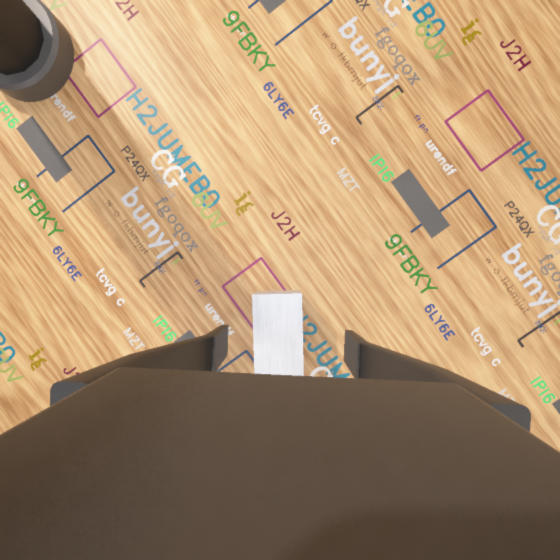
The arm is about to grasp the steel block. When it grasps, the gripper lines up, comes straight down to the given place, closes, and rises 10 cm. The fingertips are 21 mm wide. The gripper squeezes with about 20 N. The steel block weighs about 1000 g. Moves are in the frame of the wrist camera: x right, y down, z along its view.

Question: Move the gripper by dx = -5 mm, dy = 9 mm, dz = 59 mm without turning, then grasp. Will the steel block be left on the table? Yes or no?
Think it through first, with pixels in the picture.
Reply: Open fingertips: (235, 335) and (321, 338)
Their height above the table: 27 mm
Way in: clear.
The fingers overlap it by 14 mm from their tips.
Width at the pads: 42 mm
Once gripped, the pads press on it head-on.
Weight: about 1000 g
Center of mass: (279, 334), 1 mm horizontally from the middle of where it's gripped
The pads can hold that.
Answer: No
